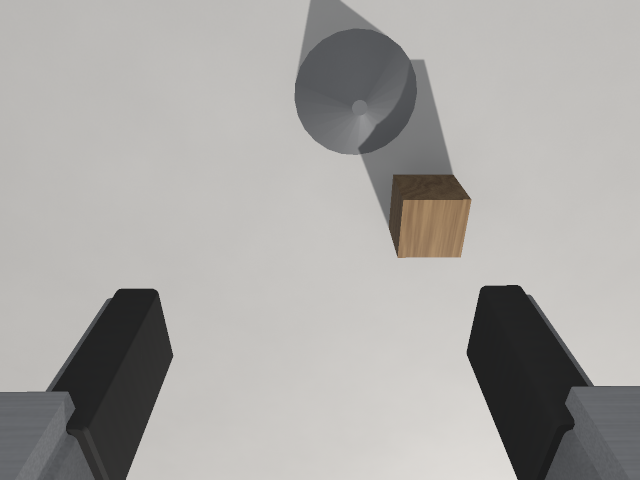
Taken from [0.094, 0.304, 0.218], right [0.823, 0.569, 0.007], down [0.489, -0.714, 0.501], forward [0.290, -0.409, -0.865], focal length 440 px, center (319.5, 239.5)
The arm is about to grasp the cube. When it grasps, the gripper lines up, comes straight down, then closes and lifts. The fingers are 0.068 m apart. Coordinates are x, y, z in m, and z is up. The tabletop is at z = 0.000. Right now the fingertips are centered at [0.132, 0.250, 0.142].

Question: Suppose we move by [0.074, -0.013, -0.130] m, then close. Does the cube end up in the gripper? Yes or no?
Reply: Yes
